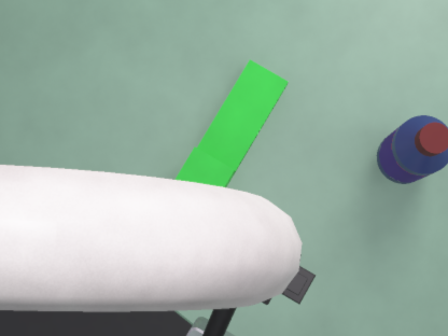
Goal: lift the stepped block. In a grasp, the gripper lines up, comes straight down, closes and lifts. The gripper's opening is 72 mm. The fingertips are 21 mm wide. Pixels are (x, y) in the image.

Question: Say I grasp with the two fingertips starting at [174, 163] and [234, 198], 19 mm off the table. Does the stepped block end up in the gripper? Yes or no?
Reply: Yes
